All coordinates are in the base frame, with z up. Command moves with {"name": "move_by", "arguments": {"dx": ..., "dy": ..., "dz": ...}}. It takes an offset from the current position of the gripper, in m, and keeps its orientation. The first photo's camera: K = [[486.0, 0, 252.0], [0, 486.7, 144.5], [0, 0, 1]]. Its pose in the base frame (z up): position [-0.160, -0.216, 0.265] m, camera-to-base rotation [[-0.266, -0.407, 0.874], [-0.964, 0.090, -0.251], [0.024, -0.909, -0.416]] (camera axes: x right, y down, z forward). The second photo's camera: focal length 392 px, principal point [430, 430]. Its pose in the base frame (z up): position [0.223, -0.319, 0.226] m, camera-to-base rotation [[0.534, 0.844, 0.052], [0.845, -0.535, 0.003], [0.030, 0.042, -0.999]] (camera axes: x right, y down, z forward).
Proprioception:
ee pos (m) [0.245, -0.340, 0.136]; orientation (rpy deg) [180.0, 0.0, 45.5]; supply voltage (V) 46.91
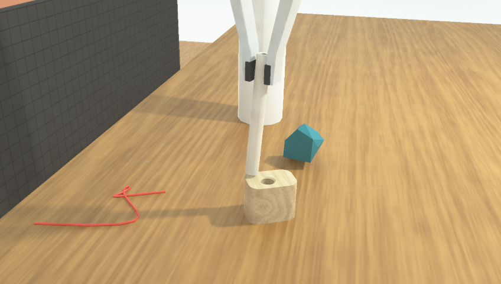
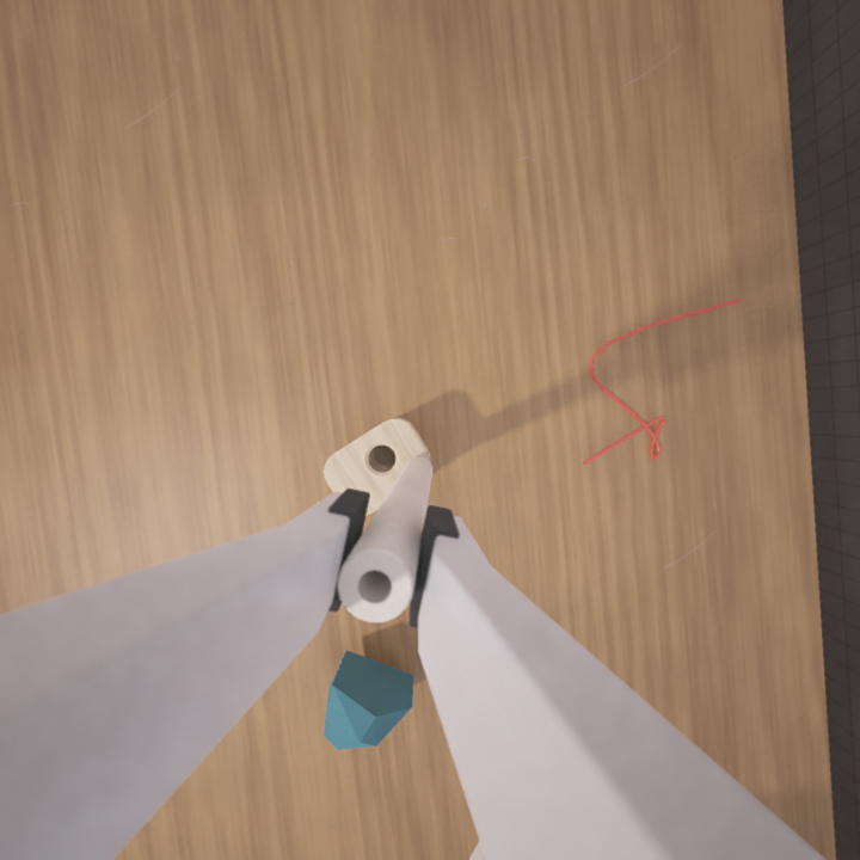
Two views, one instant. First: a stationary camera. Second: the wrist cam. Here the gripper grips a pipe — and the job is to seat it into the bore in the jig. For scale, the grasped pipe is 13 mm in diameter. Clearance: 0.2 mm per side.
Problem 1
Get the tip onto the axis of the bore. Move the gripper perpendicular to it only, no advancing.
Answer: {"name": "move_by", "arguments": {"dx": -0.014, "dy": -0.012, "dz": 0.000}}

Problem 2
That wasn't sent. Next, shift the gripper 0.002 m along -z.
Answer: {"name": "move_by", "arguments": {"dx": 0.000, "dy": 0.000, "dz": -0.002}}
